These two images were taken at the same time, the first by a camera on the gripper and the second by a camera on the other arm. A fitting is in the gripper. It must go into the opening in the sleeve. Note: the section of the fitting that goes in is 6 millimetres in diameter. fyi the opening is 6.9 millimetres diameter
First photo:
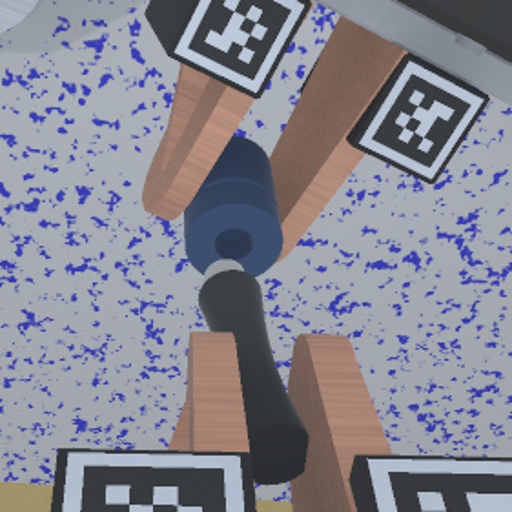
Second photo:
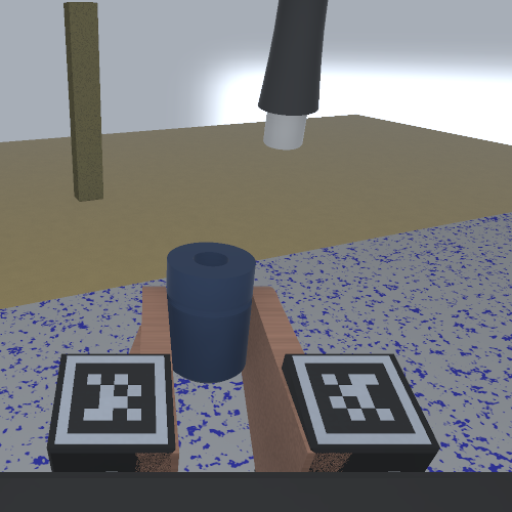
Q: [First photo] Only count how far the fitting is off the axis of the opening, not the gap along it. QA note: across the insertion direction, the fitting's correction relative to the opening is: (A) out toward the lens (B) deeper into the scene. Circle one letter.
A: B

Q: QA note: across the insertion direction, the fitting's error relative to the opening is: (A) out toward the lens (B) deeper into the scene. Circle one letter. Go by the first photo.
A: A

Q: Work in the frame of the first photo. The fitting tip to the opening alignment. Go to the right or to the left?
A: right

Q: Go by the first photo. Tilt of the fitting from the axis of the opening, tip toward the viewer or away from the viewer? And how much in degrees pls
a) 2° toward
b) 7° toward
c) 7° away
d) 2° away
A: c

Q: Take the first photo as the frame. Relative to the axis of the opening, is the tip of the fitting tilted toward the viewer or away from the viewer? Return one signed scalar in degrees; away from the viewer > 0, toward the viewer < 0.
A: 7
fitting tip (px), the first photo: [224, 276]
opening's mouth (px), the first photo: [233, 244]
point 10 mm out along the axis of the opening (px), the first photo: [237, 280]
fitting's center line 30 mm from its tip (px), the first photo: [260, 406]
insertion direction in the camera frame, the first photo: [0.04, -0.65, 0.76]
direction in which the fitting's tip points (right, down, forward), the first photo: [-0.04, -0.54, 0.84]
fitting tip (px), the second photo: [282, 143]
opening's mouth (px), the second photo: [210, 259]
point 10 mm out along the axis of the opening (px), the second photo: [213, 209]
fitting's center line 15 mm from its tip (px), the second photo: [297, 41]
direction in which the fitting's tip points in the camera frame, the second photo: [0.01, 0.84, 0.55]
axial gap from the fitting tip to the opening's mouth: 24 mm
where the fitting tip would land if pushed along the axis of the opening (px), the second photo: [267, 280]
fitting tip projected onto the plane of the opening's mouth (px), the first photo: [216, 184]

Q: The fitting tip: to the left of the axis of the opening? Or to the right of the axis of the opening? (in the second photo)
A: right

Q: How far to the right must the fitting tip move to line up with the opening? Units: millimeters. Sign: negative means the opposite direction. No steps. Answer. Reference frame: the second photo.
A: -11
